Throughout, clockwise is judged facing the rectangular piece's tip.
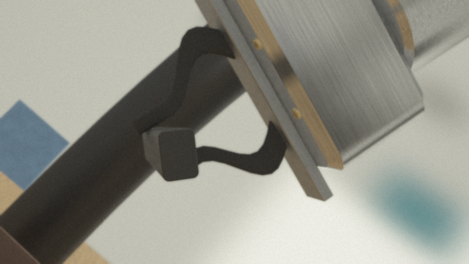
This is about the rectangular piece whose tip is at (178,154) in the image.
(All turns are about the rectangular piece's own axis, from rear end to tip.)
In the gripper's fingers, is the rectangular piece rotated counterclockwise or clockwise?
Clockwise
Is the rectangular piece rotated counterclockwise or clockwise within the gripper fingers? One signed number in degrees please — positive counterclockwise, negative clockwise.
-24.4
